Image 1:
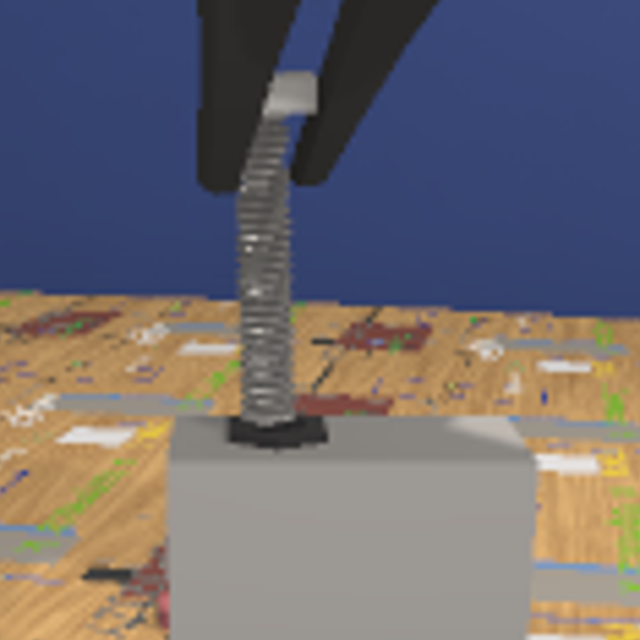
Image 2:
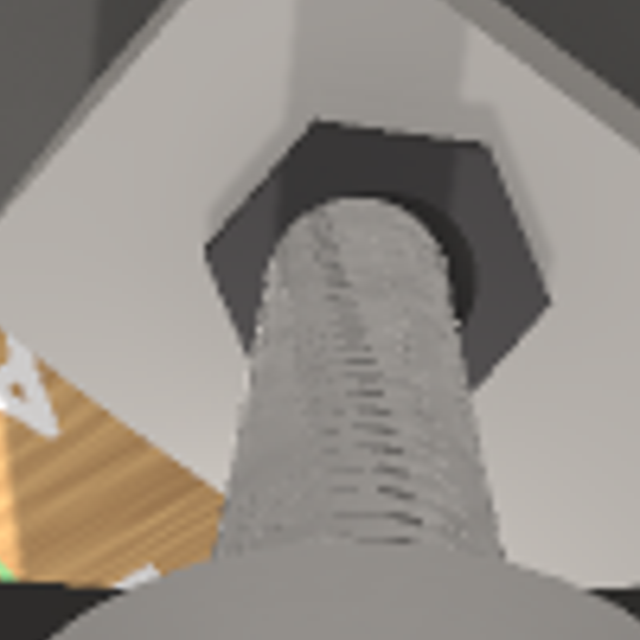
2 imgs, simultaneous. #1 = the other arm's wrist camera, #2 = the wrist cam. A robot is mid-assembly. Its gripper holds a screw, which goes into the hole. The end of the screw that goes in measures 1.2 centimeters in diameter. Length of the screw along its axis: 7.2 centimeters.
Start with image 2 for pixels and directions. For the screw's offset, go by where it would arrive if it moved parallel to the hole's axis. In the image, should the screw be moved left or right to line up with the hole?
Right

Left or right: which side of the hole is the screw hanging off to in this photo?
left

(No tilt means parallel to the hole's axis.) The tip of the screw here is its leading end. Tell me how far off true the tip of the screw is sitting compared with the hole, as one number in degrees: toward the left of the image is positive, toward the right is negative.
-2°

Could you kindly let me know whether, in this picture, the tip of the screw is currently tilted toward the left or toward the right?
The tip is tilted toward the right.

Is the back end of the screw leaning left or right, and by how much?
Left, 2°

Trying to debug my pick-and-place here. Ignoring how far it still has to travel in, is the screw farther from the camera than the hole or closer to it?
Closer

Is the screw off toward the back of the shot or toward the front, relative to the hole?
Toward the front
